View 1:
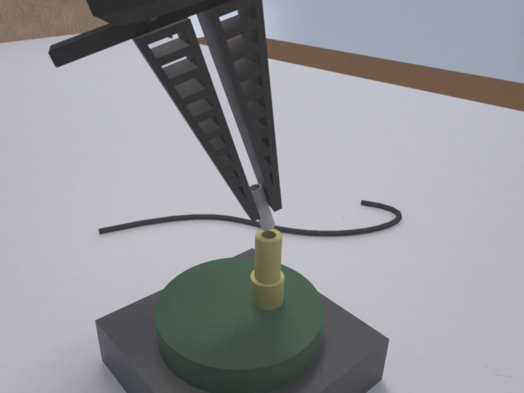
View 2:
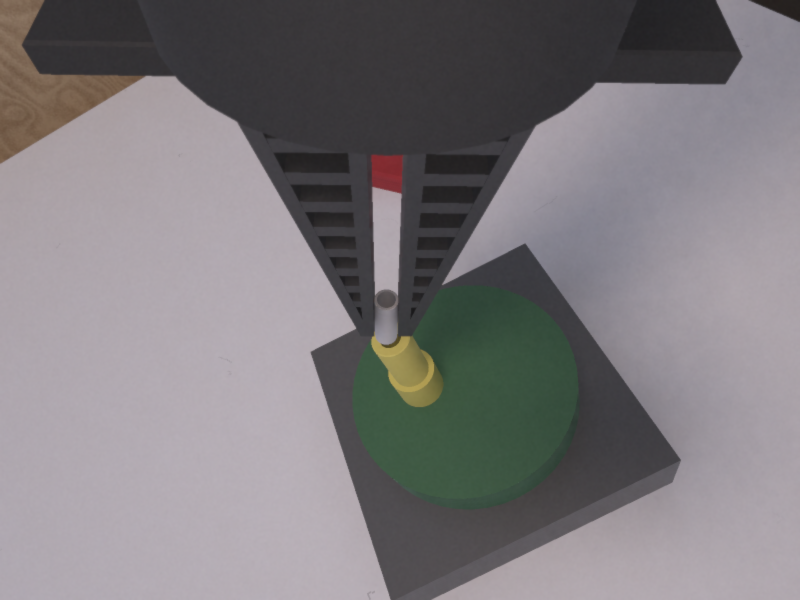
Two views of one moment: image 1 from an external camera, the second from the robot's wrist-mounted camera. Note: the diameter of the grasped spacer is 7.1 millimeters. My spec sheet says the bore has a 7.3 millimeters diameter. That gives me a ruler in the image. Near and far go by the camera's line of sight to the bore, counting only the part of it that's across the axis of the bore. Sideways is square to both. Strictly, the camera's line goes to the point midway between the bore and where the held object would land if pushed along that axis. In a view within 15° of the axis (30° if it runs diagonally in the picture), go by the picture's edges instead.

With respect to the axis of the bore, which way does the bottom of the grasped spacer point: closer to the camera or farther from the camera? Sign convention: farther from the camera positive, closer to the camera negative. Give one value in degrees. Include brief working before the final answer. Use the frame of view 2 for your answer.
Bottom at [386, 334]
20 mm back along its center line: [386, 304]
If it were straight, that would be at [365, 302]
The difference has a component of 10.7 px closer to the camera
At about 2.71 px/mm, that's 10.7 / 2.71 = 3.9 mm
Its back end leans asin(3.9 / 20) = 11° that way, so its bottom points farther from the camera
Answer: +11

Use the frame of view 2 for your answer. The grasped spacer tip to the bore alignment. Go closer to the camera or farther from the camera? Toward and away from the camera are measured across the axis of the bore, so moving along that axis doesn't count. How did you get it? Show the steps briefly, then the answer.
View 2: bottom at [386, 334], bore at [390, 338]
View 1: bottom at [268, 226], bore at [268, 234]
Let g be the gap along the axis, d the offset away from view 2's camera, and s the offset to the right in view 2
s ≈ -0.5 mm
In view 2 it looks 1.7 mm out along the axis: 0.55 g + 0.83 d = 1.7
In view 1 it looks 4.0 mm out along the axis: 0.85 g - 0.33 d - 0.41 s = 4.0
Solving: g = 4.2 mm, d = -0.7 mm
Answer: farther

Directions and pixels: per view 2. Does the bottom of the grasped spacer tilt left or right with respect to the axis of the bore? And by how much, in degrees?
left, 14 degrees

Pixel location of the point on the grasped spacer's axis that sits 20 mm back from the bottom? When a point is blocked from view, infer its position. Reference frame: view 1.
[256, 192]

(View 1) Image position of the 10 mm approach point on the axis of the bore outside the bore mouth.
[269, 217]

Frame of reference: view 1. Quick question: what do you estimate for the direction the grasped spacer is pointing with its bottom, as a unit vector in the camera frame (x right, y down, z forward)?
[0.29, 0.82, 0.49]

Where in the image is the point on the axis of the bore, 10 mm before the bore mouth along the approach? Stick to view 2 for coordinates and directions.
[380, 323]

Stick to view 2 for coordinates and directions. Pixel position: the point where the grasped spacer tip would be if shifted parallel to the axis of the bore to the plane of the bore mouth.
[390, 340]

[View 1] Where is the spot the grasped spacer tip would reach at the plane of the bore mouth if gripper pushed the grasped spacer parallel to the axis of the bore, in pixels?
[268, 233]
